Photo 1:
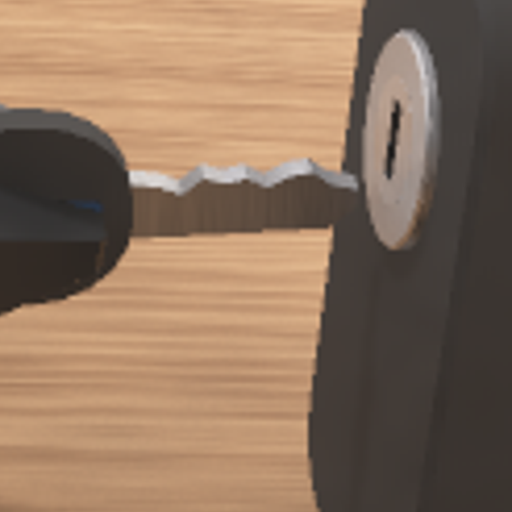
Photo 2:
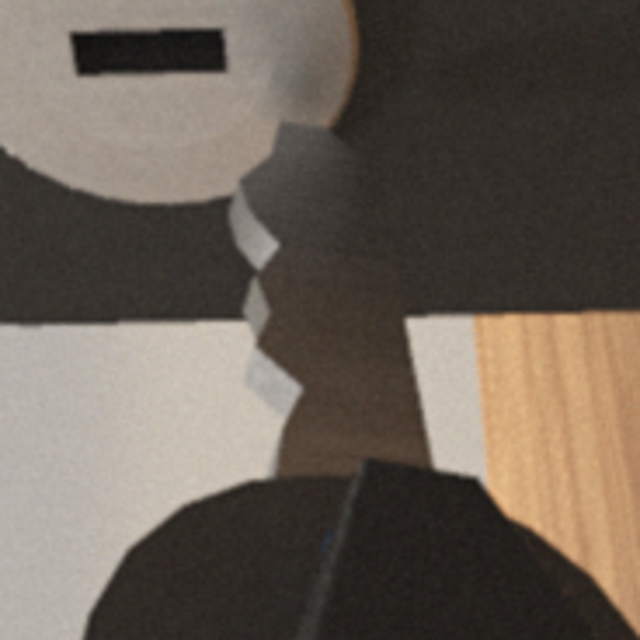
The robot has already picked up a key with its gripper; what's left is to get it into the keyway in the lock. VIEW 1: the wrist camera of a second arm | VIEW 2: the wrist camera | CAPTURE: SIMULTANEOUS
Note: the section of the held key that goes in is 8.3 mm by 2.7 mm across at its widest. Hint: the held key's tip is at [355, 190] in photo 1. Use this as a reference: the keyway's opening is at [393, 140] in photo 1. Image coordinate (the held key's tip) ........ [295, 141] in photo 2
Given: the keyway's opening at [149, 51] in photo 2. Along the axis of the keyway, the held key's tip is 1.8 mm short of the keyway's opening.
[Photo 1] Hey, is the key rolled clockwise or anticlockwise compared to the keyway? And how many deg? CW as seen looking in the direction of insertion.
17° clockwise

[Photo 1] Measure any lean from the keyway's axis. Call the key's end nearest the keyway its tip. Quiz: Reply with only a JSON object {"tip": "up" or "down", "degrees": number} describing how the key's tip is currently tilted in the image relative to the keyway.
{"tip": "up", "degrees": 5}

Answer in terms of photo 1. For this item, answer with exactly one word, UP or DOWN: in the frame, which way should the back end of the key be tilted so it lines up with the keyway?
UP
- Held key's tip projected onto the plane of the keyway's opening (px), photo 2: [295, 121]

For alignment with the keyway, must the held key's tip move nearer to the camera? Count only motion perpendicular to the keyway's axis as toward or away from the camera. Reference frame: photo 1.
Yes

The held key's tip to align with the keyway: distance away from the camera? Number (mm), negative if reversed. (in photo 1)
-8
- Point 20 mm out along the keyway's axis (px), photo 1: [212, 133]
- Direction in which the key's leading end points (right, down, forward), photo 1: [1.00, -0.06, 0.01]
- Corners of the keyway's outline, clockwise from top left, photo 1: [394, 97], [402, 107], [391, 183], [384, 172]

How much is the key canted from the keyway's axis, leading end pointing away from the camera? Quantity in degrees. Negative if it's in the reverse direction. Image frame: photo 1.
-4

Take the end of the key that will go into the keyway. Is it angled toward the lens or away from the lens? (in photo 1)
Toward the lens
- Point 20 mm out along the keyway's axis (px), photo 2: [110, 305]
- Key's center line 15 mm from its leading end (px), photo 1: [222, 198]
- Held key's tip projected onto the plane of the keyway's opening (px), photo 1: [371, 191]
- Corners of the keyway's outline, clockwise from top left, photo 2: [68, 30], [224, 26], [228, 72], [76, 76]
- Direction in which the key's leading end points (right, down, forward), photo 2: [-0.11, -0.66, 0.75]
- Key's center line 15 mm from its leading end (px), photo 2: [322, 335]
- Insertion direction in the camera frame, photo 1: [1.00, 0.04, 0.08]

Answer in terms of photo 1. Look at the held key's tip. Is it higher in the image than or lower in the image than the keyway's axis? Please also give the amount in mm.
6 mm lower

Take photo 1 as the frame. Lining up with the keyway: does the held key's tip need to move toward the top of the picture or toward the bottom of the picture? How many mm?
6 mm up

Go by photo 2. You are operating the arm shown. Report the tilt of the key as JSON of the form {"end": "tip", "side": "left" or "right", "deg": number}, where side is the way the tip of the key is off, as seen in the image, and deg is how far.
{"end": "tip", "side": "left", "deg": 7}

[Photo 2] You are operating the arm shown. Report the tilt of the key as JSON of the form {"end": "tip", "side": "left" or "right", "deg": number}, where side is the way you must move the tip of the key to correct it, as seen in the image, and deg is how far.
{"end": "tip", "side": "right", "deg": 7}
